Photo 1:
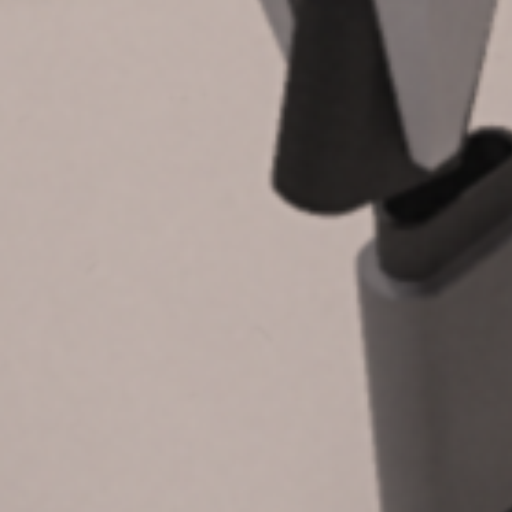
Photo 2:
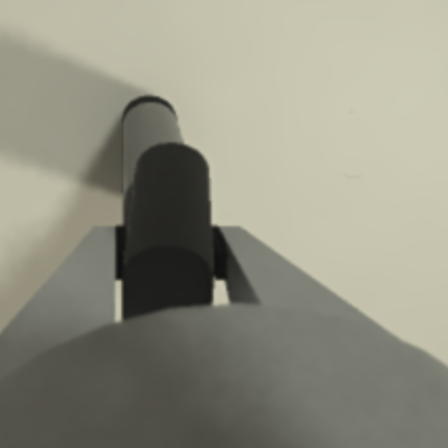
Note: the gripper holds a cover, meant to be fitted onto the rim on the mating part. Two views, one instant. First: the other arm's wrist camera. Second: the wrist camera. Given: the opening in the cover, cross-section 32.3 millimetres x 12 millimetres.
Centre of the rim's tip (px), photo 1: [449, 175]
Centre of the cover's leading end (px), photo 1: [368, 168]
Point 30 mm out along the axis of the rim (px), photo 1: [442, 23]
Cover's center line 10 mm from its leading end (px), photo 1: [378, 113]
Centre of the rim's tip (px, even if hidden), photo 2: [164, 267]
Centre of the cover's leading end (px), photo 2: [170, 215]
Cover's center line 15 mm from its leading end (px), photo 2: [168, 261]
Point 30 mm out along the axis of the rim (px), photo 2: [173, 337]
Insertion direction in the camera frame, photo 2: [0.00, -0.20, 0.98]
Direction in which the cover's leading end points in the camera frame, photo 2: [0.08, -0.43, 0.90]
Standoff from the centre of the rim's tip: 12.5 mm
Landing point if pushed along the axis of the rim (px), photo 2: [166, 194]
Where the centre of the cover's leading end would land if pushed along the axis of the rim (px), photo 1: [373, 229]
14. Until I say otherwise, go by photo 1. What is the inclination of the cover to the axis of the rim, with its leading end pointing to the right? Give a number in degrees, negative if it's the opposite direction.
-13
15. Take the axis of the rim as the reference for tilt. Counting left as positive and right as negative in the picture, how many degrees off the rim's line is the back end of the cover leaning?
-13°
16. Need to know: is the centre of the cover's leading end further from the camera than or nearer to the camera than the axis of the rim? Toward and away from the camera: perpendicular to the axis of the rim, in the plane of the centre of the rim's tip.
Nearer
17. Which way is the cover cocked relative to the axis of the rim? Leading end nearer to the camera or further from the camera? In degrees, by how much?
6 degrees nearer
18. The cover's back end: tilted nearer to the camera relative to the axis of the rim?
No
